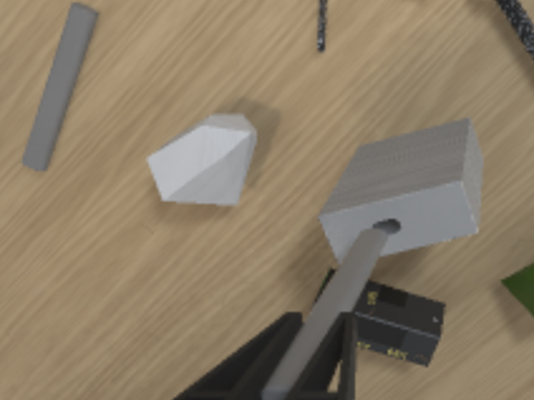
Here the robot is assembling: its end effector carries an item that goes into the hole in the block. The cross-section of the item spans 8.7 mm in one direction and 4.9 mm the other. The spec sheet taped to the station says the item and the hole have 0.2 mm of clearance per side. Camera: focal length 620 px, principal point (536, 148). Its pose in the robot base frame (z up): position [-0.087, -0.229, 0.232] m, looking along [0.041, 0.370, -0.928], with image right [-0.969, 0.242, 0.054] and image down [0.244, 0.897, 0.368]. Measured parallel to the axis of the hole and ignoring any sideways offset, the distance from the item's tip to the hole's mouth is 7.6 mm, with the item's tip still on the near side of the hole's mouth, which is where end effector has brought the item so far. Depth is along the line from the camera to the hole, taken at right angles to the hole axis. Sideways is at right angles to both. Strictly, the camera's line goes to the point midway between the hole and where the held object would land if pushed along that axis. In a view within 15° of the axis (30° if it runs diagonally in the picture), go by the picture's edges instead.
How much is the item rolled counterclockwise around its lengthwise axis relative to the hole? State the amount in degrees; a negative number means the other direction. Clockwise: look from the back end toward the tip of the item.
-14

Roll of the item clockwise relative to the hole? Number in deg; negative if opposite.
+14

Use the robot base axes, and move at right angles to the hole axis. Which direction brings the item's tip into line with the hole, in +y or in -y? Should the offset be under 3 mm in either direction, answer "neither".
neither

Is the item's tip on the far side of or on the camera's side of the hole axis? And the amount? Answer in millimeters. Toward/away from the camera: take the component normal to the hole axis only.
Camera's side, 0.5 mm

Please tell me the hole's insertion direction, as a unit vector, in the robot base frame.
[0.00, 0.00, -1.00]

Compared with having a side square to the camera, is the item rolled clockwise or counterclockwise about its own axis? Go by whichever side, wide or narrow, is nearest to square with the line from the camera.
Counterclockwise

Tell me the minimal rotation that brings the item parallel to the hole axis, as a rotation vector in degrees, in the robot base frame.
[-4, -2, 0]

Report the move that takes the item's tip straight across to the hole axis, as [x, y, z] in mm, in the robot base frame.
[-1.8, 2.0, 0.0]

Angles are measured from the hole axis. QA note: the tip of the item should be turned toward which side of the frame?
Left

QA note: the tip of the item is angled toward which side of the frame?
Right
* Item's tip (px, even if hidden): (374, 235)
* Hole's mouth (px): (386, 227)
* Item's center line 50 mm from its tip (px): (316, 337)
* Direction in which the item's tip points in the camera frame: [0.00, -0.31, 0.95]
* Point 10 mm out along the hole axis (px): (380, 244)
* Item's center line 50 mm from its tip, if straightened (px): (331, 348)
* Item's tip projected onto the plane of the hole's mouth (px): (378, 223)
